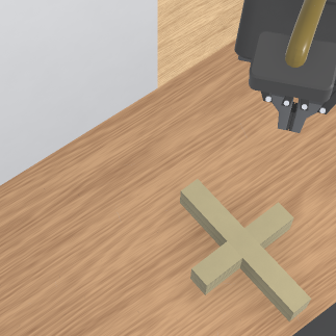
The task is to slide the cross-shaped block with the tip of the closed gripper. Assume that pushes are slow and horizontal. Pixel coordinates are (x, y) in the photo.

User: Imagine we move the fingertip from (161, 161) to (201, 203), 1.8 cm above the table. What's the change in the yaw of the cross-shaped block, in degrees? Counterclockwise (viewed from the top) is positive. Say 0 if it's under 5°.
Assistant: 0
